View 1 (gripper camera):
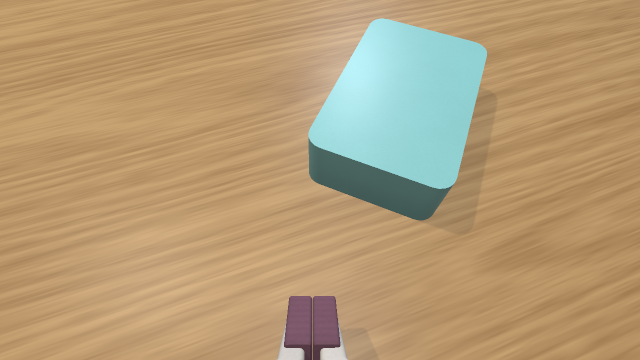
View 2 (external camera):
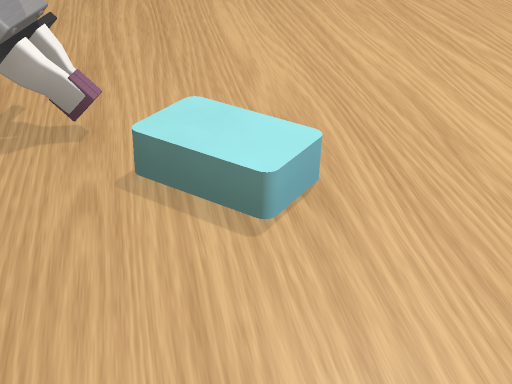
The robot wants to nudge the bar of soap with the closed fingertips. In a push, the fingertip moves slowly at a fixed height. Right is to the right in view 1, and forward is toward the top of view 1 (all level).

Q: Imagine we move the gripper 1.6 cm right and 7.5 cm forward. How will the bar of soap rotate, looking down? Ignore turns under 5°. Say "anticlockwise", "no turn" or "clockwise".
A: clockwise
